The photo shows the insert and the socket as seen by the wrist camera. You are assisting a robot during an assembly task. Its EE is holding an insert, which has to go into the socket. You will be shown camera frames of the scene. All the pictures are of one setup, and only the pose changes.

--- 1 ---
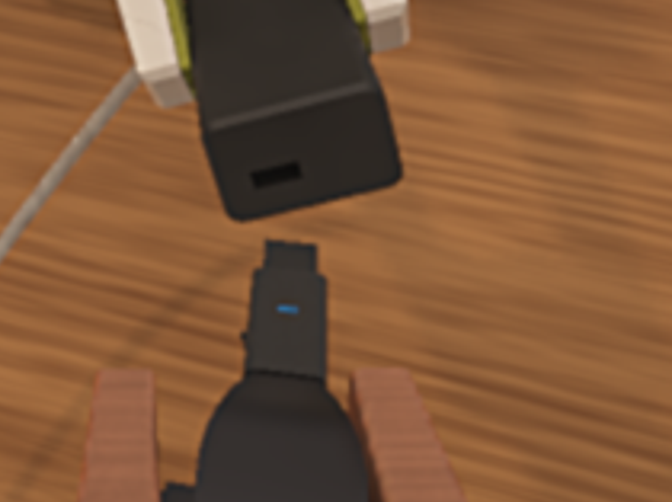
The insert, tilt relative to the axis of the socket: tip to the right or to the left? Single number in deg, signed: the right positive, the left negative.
10.1
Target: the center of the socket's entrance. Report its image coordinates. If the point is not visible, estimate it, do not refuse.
(276, 175)

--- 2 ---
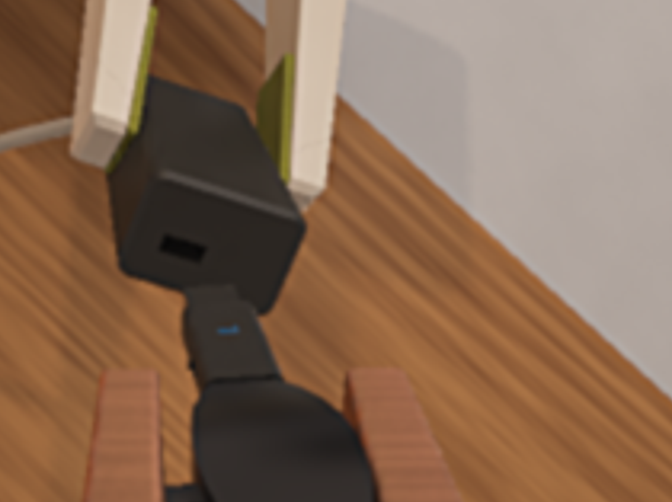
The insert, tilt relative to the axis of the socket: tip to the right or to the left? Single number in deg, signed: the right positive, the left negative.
-1.9
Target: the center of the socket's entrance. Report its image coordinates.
(182, 248)

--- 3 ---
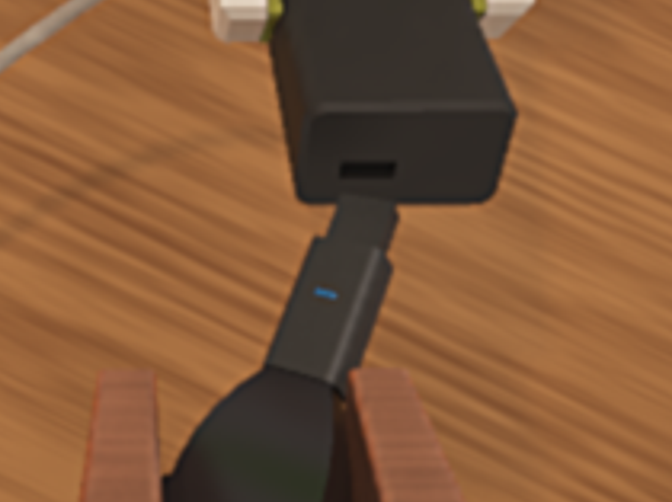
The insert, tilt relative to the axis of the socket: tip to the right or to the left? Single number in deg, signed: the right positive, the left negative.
29.8
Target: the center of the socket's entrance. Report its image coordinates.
(367, 170)

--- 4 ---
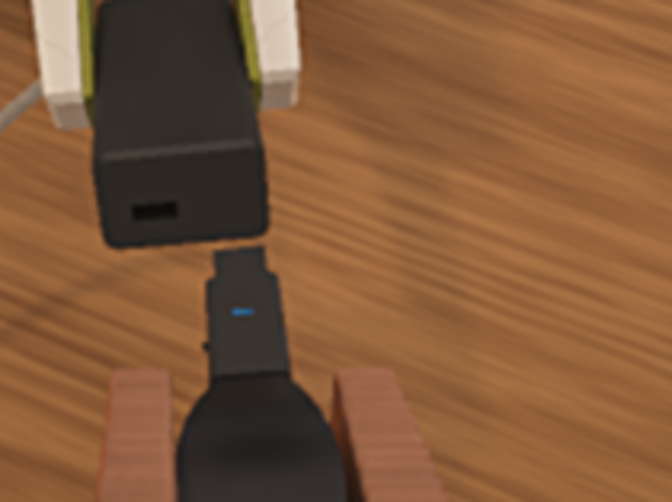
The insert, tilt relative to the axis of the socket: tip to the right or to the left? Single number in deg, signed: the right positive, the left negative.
2.4
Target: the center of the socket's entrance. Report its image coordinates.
(154, 211)

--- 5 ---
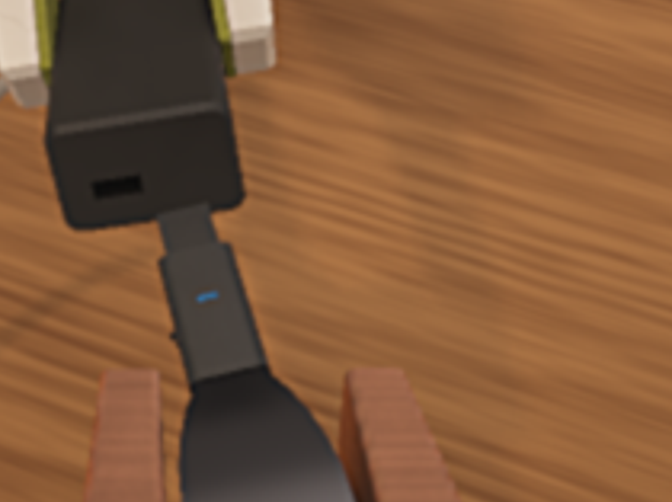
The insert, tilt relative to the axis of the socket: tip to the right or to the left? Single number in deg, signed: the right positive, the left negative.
-9.7
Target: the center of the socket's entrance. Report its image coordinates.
(117, 187)

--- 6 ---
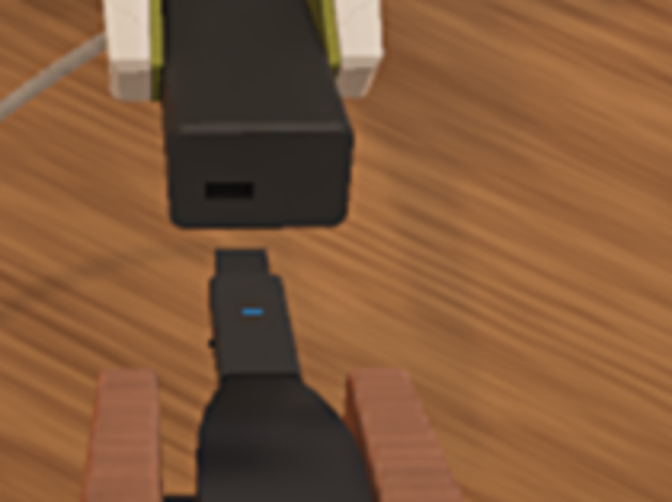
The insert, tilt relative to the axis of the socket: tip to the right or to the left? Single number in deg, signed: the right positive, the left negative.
0.0
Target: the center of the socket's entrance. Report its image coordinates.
(229, 191)
